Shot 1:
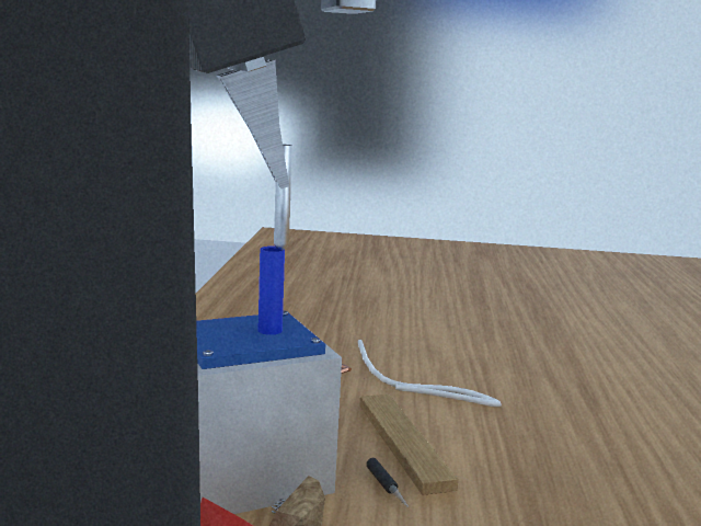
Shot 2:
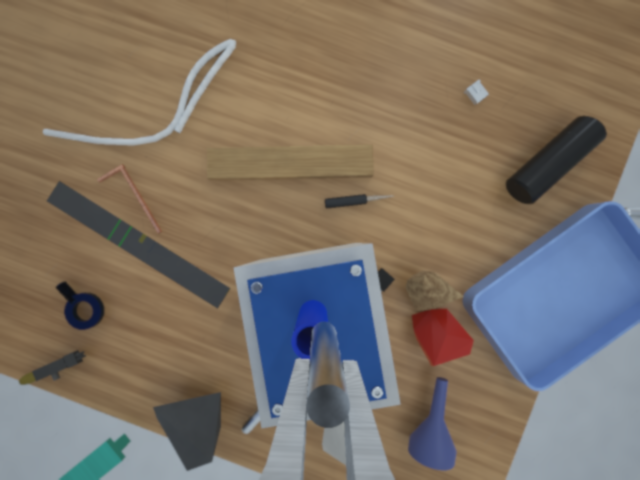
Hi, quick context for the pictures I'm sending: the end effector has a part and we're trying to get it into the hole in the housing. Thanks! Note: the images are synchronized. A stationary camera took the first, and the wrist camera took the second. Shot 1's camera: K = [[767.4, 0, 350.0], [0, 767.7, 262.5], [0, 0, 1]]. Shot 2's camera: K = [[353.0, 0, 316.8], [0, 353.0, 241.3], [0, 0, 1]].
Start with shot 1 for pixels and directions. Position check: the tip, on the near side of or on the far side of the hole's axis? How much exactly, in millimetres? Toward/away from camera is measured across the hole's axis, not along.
Near side, 4.8 mm

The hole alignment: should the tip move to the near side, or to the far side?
Far side

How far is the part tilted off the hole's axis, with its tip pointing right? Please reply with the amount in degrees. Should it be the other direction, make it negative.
0

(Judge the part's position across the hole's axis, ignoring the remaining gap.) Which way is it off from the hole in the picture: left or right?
Right

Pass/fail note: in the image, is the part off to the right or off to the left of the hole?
Off to the right
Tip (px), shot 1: x=281, y=249
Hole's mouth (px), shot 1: x=272, y=249
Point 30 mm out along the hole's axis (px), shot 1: x=273, y=206
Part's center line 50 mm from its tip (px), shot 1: x=283, y=176
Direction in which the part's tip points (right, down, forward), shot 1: [-0.05, 0.97, 0.25]
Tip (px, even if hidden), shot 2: x=323, y=330
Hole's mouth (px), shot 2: x=310, y=341
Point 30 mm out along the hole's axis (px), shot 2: x=308, y=365
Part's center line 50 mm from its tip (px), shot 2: x=326, y=373
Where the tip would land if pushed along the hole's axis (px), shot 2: x=323, y=330
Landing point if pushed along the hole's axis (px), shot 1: x=281, y=251
